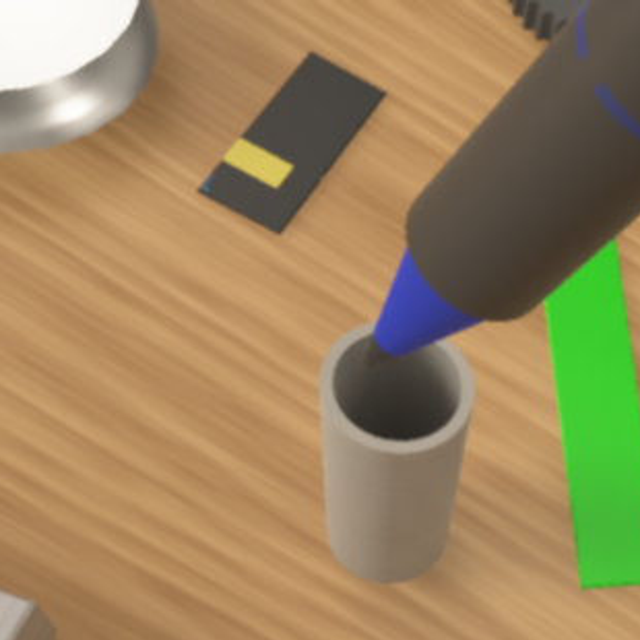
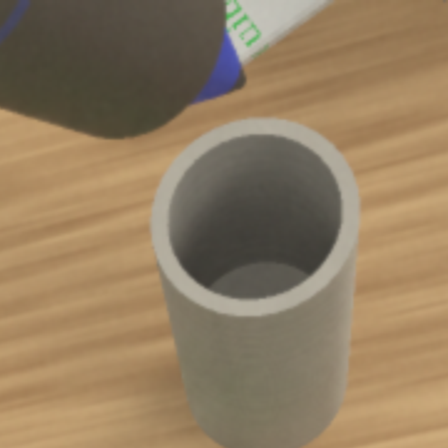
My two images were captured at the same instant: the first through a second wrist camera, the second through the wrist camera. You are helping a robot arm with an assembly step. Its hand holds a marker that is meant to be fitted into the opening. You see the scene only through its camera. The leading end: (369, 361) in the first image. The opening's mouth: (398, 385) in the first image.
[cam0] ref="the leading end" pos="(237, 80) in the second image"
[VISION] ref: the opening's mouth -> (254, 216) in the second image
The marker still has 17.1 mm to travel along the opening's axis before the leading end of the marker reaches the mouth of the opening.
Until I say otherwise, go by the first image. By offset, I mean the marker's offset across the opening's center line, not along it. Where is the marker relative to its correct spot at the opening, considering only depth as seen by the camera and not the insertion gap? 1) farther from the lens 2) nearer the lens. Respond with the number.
2

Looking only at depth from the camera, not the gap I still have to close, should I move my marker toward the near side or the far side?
Toward the far side.

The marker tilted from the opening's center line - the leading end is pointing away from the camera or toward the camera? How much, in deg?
Toward, 1°

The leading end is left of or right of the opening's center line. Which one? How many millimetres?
Left, 4 mm

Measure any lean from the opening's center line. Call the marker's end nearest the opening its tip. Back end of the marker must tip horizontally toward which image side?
Left
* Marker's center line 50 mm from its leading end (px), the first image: (571, 158)
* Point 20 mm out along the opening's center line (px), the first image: (403, 314)
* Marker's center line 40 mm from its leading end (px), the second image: (76, 7)
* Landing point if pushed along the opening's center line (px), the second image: (243, 154)
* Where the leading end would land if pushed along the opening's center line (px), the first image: (368, 419)
